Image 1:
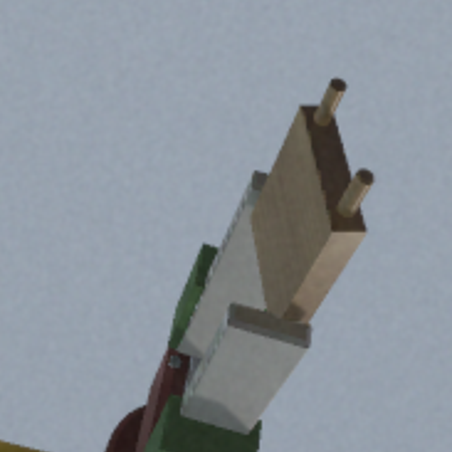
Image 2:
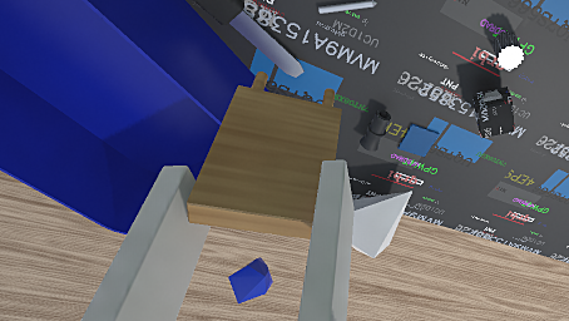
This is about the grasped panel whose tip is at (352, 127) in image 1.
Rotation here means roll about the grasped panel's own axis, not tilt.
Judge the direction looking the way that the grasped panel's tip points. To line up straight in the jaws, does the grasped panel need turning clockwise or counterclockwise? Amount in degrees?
18 degrees counterclockwise
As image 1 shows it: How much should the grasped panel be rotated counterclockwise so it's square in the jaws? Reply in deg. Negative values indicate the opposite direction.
-18
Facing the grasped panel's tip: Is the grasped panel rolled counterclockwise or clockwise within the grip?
Counterclockwise
